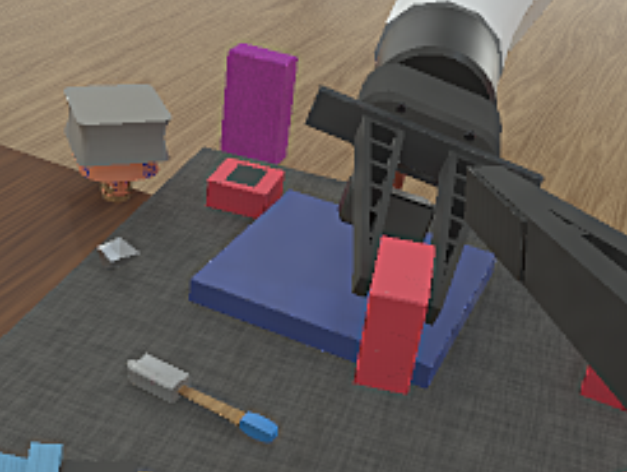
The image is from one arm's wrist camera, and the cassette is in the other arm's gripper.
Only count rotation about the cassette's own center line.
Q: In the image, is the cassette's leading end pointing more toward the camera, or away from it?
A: toward

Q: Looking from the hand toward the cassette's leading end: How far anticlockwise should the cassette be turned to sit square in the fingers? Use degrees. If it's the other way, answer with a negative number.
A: 14

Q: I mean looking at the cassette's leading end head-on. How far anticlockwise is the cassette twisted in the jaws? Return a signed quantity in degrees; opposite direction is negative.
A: 14

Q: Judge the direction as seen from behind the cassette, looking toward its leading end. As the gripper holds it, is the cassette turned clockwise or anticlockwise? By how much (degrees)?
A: 14° clockwise
